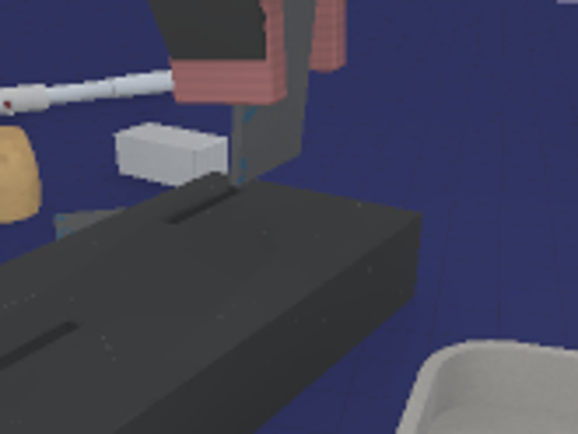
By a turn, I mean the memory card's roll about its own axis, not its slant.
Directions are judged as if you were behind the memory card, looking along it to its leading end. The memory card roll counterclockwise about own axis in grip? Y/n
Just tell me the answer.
no
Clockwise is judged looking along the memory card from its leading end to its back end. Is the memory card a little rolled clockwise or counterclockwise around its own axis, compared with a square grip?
counterclockwise
